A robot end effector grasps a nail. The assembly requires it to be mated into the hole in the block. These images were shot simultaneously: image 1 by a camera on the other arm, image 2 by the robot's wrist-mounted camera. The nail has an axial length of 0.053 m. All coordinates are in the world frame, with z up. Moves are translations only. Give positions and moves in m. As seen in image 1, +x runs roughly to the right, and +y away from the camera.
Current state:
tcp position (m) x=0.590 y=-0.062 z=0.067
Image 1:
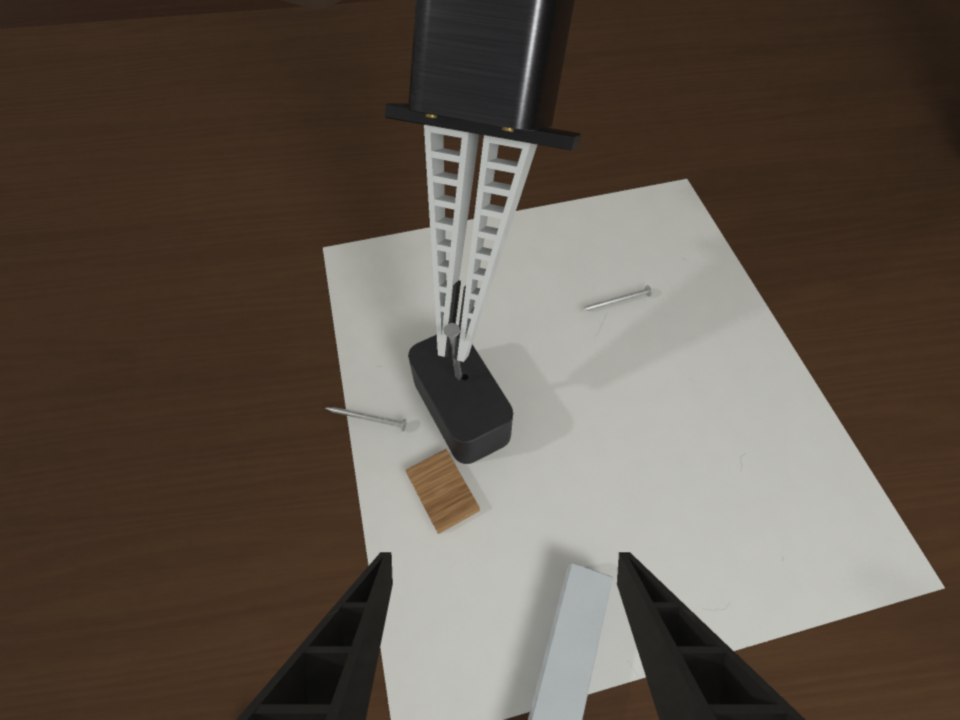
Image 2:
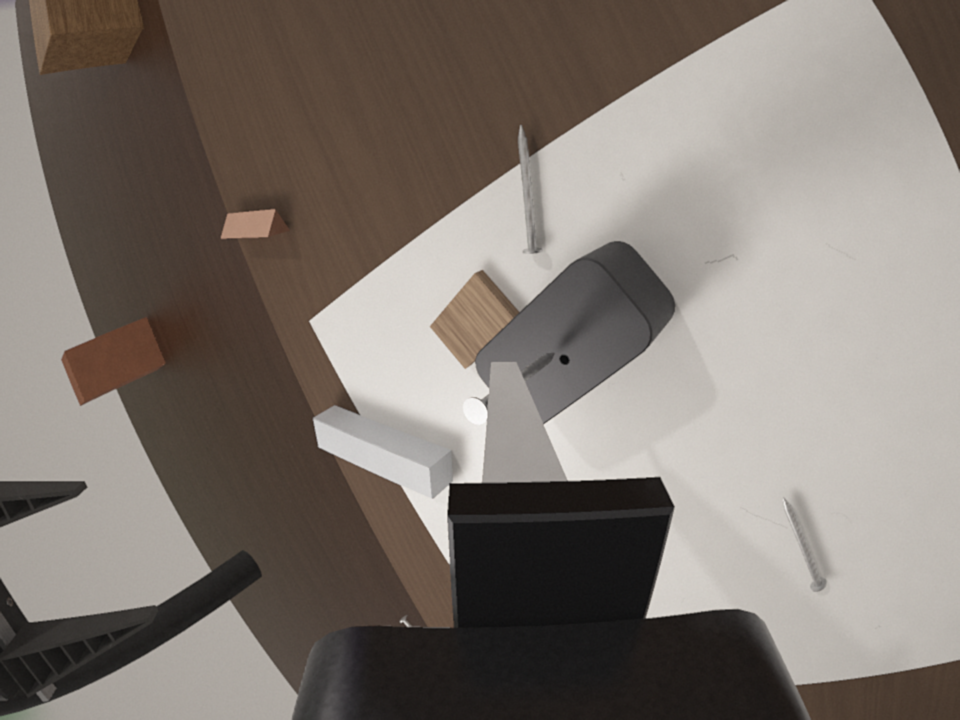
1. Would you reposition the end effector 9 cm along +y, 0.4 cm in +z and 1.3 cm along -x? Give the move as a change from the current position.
x=-0.013 y=0.090 z=0.004
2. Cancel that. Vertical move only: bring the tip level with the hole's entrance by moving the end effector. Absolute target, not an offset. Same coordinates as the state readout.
x=0.590 y=-0.062 z=0.066
